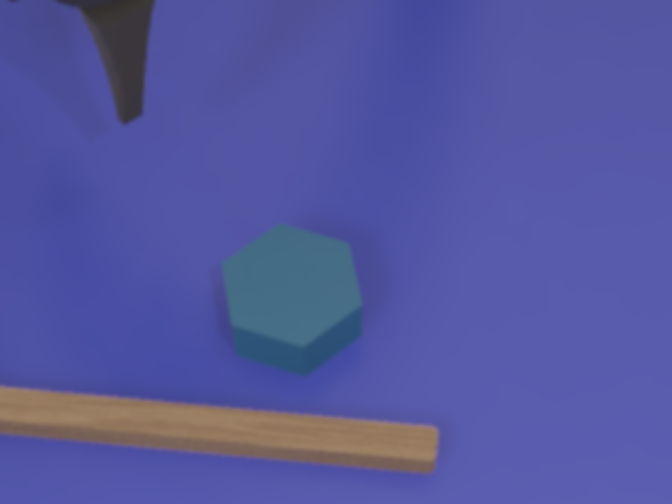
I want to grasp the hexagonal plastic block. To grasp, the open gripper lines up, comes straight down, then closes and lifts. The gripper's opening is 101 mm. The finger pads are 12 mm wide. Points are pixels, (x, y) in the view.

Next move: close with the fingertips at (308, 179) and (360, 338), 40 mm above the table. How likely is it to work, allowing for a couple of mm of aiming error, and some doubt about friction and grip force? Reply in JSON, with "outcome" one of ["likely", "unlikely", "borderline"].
{"outcome": "unlikely"}
